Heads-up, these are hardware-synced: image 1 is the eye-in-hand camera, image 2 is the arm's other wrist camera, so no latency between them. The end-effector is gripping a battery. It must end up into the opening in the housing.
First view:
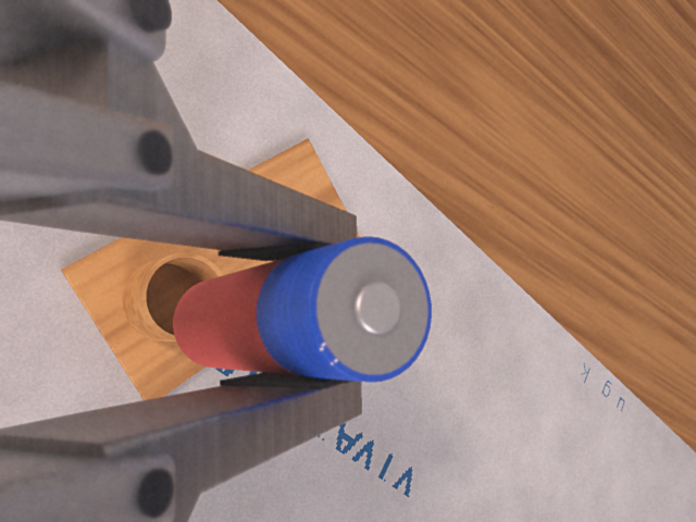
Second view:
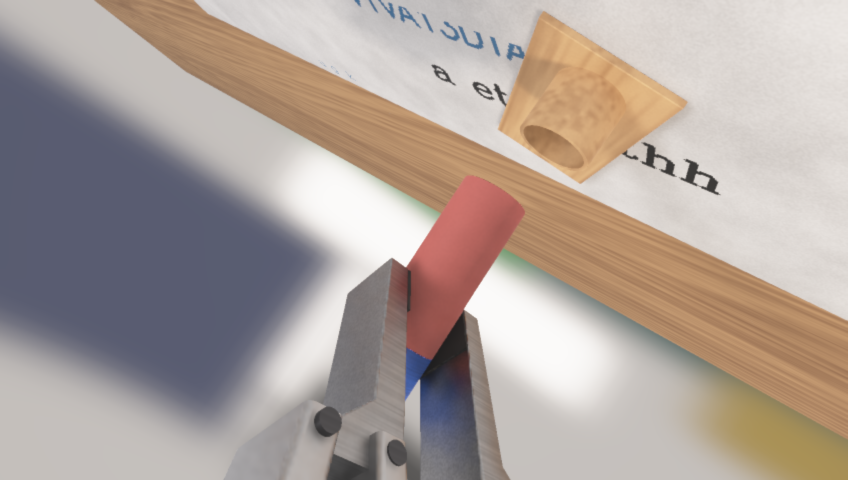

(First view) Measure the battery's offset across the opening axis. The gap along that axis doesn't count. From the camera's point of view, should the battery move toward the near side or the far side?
Toward the far side.
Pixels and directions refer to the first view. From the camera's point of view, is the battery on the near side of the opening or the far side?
The near side.
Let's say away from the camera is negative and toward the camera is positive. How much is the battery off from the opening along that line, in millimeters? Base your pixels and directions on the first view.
+1 mm
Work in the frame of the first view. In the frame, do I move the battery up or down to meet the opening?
up
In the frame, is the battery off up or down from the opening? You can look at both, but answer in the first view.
down
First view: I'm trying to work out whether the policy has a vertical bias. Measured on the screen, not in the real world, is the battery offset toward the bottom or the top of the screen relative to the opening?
Bottom
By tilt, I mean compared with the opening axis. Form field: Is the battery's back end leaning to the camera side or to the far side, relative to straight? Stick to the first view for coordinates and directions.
The back end leans 2° to the camera side.
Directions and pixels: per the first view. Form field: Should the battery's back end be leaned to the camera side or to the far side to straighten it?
The back end should be leaned 2° to the far side.
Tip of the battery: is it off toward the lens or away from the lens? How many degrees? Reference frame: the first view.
Away from the lens, 2°
